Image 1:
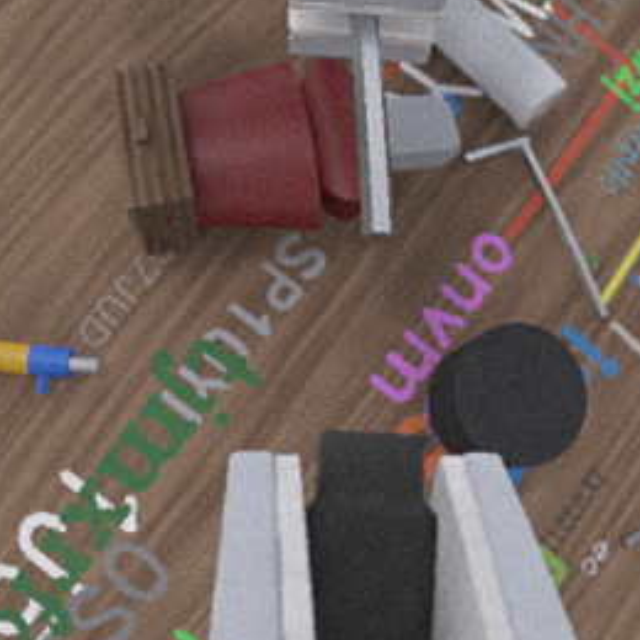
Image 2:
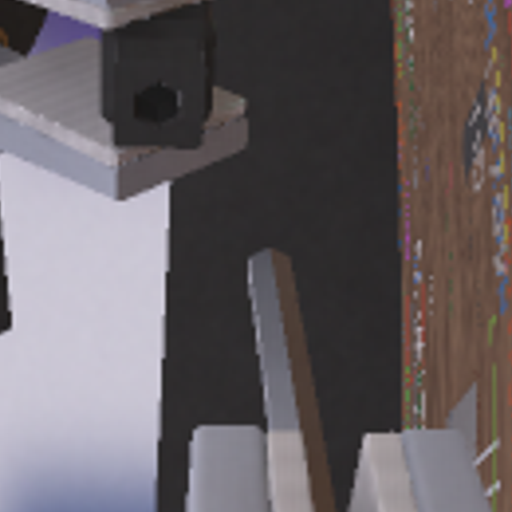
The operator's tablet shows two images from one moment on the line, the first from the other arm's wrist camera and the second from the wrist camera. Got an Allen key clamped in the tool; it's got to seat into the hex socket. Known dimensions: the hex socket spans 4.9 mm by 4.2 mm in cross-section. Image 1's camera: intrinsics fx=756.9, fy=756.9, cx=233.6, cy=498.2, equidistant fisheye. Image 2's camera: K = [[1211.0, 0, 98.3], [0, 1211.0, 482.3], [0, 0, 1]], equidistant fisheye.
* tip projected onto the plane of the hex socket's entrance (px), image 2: (244, 124)
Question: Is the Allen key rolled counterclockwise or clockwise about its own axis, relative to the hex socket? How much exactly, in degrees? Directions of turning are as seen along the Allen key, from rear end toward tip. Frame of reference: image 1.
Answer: counterclockwise, 2.9 deg
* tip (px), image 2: (268, 265)
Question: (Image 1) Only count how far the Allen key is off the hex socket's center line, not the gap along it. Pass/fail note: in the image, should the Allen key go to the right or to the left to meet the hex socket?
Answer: To the left
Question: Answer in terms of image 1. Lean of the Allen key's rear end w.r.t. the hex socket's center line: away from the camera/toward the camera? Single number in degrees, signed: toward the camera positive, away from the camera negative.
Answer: 0.7
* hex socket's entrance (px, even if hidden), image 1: (369, 439)
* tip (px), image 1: (379, 239)
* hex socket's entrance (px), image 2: (158, 105)
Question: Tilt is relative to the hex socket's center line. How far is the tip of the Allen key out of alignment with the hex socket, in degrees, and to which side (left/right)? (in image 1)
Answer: 2.4 degrees, right
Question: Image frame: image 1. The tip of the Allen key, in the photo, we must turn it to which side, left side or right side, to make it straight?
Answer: left
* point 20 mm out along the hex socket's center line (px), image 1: (372, 256)
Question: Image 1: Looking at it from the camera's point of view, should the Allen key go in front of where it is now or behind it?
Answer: front
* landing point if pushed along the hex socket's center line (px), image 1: (375, 451)
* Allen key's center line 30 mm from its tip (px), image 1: (366, 43)
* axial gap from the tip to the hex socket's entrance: 26 mm
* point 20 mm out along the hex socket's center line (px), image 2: (163, 207)
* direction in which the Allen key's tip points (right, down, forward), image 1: [-0.01, 1.00, -0.06]
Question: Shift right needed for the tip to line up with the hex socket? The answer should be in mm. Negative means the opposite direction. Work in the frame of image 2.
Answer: -9
